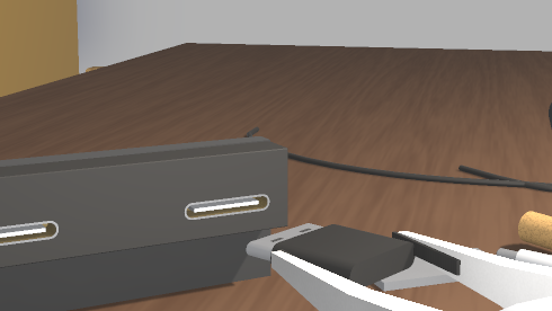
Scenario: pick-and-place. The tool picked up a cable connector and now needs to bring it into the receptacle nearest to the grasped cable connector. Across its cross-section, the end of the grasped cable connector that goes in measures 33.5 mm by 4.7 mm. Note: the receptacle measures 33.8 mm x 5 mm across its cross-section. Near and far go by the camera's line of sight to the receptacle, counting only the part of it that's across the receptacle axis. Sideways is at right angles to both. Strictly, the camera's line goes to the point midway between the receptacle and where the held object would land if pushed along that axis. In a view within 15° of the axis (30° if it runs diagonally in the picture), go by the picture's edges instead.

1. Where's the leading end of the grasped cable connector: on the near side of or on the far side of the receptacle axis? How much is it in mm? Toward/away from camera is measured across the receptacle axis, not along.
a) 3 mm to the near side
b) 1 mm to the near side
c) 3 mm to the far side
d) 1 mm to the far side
b
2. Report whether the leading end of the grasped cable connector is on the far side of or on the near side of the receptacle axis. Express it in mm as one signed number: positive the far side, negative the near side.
-1
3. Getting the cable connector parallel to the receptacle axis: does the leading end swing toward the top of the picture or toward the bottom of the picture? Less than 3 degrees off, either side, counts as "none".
up
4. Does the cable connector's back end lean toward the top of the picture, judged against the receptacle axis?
yes
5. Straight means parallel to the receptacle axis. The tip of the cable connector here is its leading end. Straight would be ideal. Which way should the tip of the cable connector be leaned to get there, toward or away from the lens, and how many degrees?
Away from the lens, 19°
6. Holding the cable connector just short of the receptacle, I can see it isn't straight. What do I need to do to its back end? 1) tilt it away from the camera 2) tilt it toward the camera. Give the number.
2
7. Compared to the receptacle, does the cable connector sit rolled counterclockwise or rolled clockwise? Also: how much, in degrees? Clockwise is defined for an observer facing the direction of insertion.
0 degrees
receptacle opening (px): (227, 206)
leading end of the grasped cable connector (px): (279, 238)
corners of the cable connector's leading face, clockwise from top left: (246, 242), (310, 222), (310, 234), (246, 256)
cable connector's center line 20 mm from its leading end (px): (324, 250)
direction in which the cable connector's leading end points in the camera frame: [-0.80, -0.12, 0.59]
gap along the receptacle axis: 48 mm
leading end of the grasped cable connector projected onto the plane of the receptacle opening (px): (224, 208)
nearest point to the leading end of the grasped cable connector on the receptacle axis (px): (283, 237)
